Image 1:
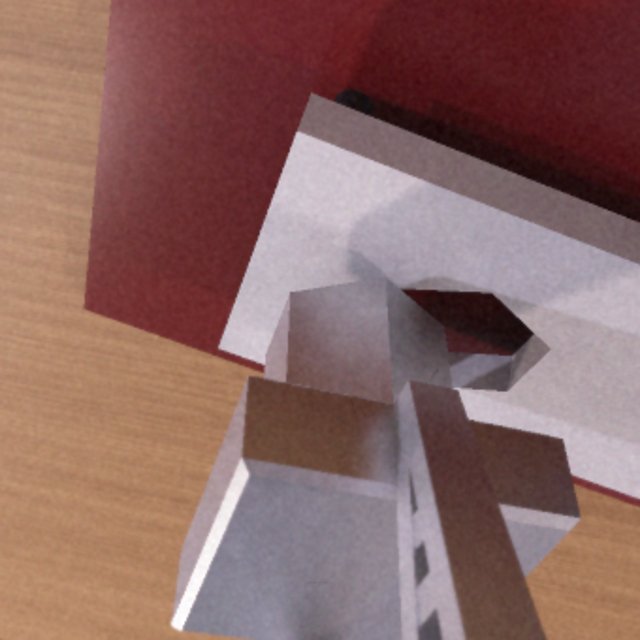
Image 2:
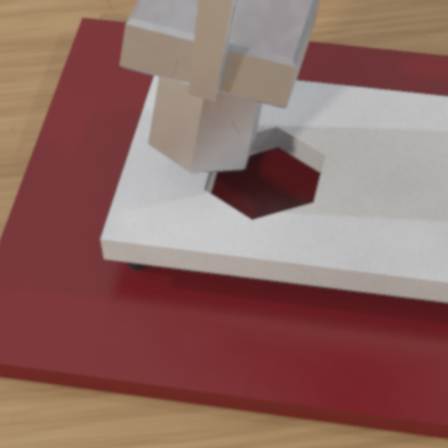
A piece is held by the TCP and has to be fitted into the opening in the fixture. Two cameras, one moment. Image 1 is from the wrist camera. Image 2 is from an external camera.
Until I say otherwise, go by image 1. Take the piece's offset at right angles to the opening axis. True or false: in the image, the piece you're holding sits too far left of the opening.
True
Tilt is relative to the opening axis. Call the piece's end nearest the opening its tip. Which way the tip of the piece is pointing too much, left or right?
It points too much to the left.
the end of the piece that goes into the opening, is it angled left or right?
left
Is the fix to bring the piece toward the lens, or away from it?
Away from the lens, 4.3 mm.
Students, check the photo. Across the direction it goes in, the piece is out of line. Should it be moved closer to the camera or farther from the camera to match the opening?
Farther
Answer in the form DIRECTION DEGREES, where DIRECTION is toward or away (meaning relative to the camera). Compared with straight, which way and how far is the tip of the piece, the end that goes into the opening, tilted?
away 11.0
